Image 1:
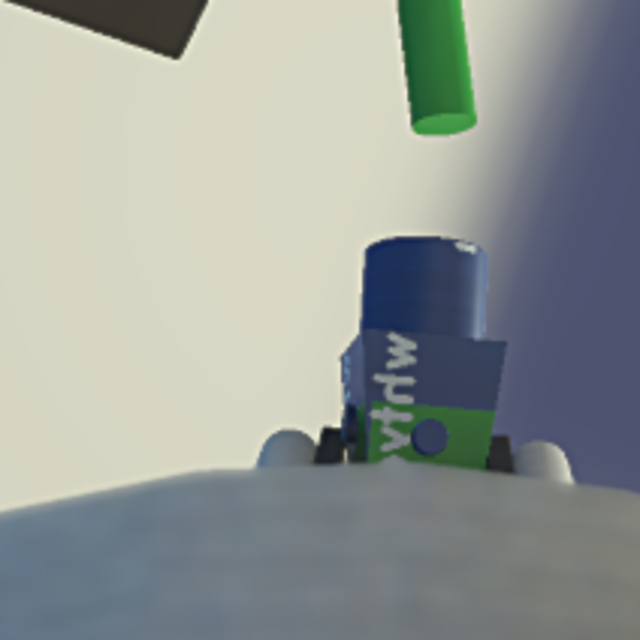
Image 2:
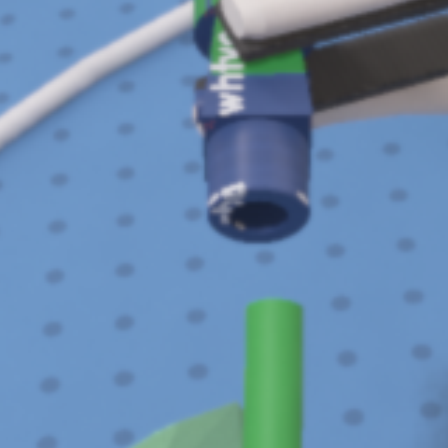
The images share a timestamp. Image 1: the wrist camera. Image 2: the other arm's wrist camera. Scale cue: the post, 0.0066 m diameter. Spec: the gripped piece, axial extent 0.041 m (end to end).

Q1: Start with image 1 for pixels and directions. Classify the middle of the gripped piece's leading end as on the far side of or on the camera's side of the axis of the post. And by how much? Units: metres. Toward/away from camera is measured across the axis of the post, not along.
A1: 0.0013 m to the far side
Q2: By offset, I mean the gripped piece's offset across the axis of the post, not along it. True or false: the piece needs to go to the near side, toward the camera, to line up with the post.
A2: True
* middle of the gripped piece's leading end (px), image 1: [426, 252]
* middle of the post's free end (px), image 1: [444, 125]
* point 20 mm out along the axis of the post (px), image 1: [468, 316]
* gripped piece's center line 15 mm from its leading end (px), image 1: [418, 401]
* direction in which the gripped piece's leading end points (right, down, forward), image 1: [0.05, -0.95, 0.31]
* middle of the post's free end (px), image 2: [274, 309]
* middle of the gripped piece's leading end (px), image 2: [258, 217]
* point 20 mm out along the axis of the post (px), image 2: [277, 150]
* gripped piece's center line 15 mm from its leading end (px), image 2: [256, 115]
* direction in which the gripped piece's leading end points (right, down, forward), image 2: [0.01, 0.85, -0.53]
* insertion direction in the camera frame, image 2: [-0.02, 0.92, -0.39]
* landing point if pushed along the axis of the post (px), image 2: [256, 317]
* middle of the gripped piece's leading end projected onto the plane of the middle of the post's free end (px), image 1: [411, 133]
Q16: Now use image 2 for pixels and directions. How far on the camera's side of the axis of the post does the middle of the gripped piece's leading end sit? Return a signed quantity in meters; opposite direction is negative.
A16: -0.0029
